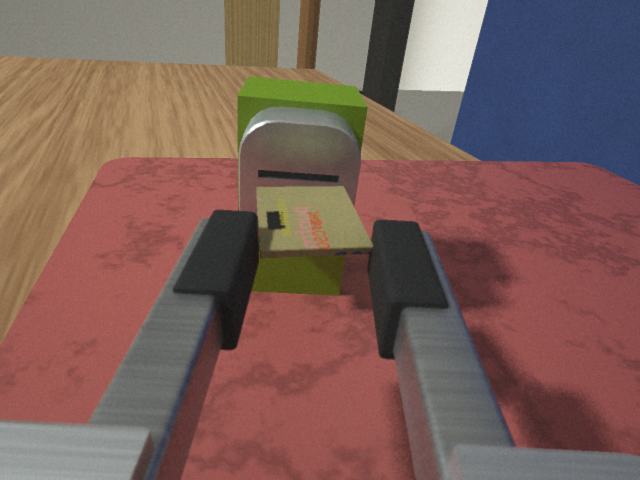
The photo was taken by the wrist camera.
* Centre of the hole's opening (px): (298, 176)
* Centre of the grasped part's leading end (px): (300, 189)
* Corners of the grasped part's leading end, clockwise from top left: (256, 186), (343, 185), (342, 192), (256, 193)
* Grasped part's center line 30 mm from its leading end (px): (316, 247)
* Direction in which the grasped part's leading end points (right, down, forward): [-0.15, -0.51, 0.84]
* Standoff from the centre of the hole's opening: 12.1 mm
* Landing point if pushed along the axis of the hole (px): (300, 173)
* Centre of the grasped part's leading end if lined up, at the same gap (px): (298, 193)

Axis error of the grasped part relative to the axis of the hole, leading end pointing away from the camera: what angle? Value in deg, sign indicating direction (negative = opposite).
0

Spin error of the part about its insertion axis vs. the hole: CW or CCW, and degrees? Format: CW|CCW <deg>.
CCW 2

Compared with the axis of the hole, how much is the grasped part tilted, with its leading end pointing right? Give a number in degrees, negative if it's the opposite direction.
-7

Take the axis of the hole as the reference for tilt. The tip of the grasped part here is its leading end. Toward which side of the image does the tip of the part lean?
Left

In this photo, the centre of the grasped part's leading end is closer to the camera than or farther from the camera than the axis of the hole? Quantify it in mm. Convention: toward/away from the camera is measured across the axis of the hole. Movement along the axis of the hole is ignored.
Closer, 1.1 mm
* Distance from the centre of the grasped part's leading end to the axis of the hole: 1.2 mm
